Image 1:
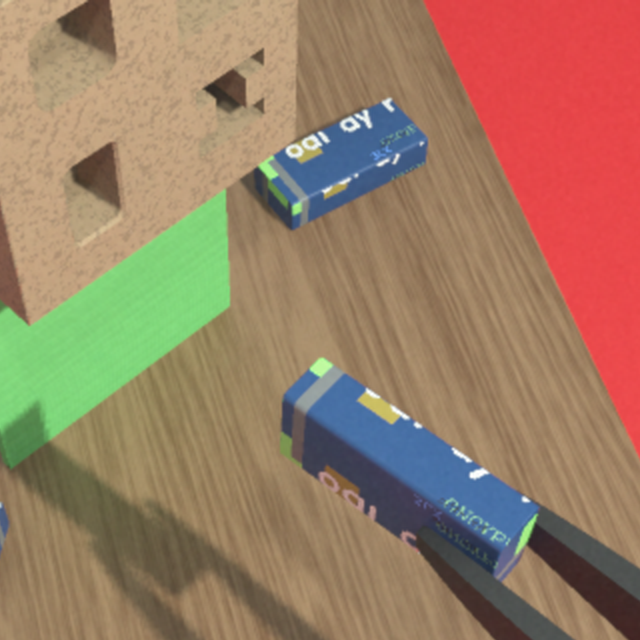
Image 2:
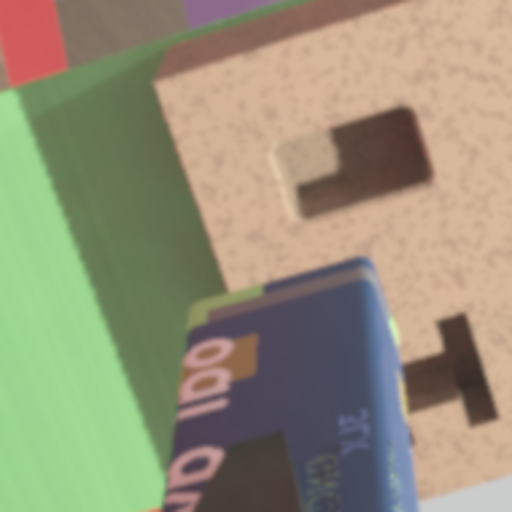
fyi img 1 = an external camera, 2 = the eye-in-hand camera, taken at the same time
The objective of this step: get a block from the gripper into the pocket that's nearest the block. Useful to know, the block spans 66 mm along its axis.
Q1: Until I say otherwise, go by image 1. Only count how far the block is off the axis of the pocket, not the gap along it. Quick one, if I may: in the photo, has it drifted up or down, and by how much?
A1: Down, 6.8 mm

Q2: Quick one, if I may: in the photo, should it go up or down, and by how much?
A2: Up, 6.8 mm

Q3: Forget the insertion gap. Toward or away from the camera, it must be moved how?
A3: Toward the camera

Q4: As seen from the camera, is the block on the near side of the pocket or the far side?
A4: far

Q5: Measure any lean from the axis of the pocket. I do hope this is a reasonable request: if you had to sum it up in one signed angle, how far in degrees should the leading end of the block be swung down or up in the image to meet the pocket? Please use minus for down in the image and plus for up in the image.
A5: +5°

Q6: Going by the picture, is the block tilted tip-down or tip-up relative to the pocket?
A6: tip-down

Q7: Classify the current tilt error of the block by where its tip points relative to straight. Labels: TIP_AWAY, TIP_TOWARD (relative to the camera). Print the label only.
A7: TIP_TOWARD
